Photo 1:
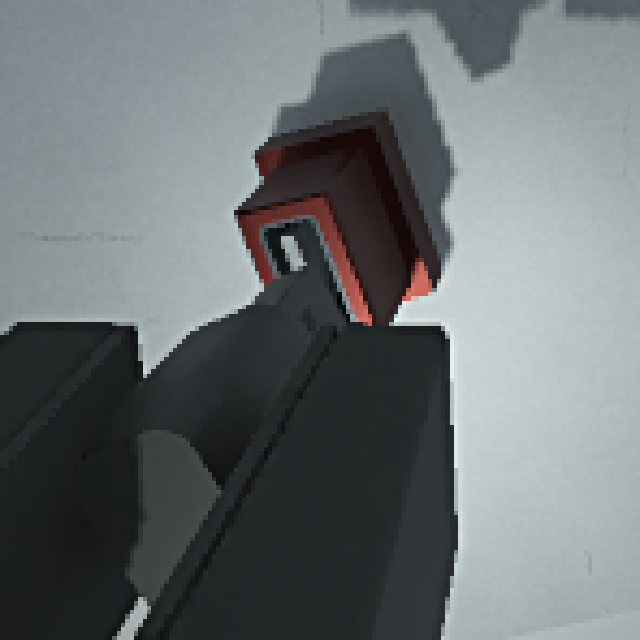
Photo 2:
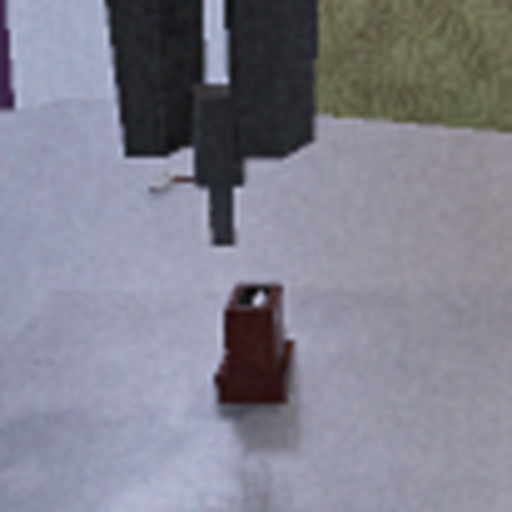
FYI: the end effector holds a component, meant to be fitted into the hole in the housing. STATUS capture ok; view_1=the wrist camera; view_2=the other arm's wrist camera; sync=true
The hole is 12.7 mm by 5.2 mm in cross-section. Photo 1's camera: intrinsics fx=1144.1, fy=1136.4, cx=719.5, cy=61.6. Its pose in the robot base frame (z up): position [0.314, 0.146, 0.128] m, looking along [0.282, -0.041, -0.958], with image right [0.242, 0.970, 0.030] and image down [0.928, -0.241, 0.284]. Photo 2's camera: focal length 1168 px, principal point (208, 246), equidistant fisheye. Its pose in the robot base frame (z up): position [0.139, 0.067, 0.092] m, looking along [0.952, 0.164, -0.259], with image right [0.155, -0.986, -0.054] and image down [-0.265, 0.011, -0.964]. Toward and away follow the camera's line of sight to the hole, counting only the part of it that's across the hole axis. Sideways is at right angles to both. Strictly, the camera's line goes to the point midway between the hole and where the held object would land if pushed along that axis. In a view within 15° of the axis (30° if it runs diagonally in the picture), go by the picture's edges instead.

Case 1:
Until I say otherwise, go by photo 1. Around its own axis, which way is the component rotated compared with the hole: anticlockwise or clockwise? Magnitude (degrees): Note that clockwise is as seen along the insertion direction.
Anticlockwise, 11°
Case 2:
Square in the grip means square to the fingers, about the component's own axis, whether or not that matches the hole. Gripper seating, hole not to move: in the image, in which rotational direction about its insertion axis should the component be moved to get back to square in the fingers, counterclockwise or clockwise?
Clockwise
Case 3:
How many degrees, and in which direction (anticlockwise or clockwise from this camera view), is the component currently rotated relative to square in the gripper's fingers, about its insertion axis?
26°, anticlockwise
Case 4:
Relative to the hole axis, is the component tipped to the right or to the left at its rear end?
Left
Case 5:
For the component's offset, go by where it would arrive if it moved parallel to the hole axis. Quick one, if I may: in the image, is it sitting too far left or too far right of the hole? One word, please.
right
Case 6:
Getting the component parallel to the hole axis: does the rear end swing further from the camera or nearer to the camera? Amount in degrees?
Further, 1°
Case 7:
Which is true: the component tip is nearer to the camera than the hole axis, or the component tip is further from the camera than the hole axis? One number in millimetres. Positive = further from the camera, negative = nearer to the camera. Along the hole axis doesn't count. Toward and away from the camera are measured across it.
-4
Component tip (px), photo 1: (324, 326)
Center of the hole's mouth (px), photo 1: (308, 279)
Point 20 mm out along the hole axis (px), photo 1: (234, 389)
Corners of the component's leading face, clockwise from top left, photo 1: (269, 280), (313, 261), (377, 371), (334, 389)
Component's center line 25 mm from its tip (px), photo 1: (202, 490)
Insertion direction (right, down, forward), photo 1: [-0.03, -0.28, 0.96]
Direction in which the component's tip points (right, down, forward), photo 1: [0.00, -0.23, 0.97]
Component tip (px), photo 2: (222, 237)
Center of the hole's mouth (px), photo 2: (253, 296)
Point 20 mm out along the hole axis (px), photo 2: (249, 198)
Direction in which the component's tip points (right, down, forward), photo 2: [0.05, 0.95, 0.32]
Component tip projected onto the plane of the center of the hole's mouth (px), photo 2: (225, 296)
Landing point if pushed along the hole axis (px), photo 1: (361, 265)
